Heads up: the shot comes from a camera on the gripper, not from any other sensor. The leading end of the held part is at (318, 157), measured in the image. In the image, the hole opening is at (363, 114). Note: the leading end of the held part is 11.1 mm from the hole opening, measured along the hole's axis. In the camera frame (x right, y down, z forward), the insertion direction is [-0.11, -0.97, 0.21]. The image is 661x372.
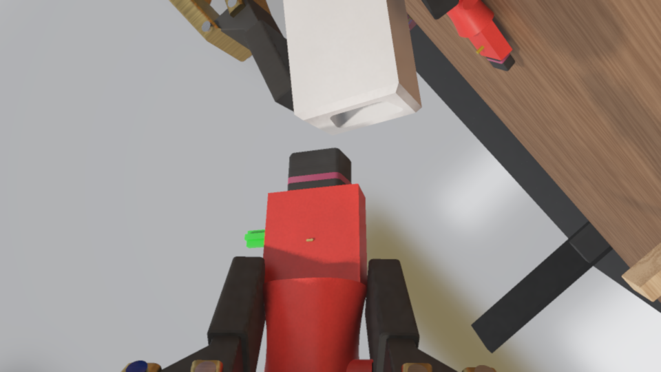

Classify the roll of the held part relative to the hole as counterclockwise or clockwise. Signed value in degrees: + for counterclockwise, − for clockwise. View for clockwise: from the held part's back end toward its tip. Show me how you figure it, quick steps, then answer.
Across its tip, its midline runs from (290, 160) to (346, 153)
Matched to the hole, that would run from (293, 163) to (344, 150)
So it's rolled about 13° clockwise
=> -13
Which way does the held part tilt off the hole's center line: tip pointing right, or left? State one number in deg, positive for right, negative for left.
6
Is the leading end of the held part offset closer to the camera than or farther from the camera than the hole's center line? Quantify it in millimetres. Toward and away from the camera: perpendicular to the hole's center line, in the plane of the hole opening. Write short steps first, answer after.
Tip at (318, 157), hole at (363, 114)
Gap along the axis ≈ 11.1 mm
Pushed straight in, it lands at (315, 128)
Its miss has a component of 8.2 px farther from the camera
Scale that way ≈ 0.95 px/mm
Offset = 8.2 / 0.95 = 8.6 mm
=> 8.6 mm farther
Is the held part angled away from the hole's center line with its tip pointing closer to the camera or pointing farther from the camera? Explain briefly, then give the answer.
If it were straight, the held part would be seen about 74° from end-on
It's seen about 61° from end-on
Its back end leans 74 - 61 = 13° closer to the camera, so its tip points farther from the camera
=> farther
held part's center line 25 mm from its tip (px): (316, 221)
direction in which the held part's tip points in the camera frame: [0.01, -0.91, 0.42]
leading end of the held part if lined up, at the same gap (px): (367, 144)
